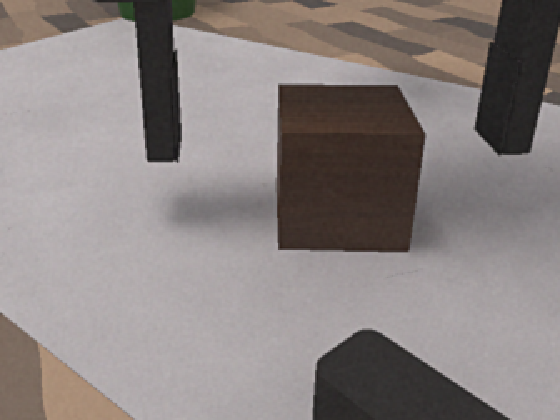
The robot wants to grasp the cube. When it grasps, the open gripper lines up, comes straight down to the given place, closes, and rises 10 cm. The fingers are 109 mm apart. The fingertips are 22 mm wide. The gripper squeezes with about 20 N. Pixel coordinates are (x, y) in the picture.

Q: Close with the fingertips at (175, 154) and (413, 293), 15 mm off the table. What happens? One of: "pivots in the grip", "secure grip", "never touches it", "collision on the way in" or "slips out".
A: slips out
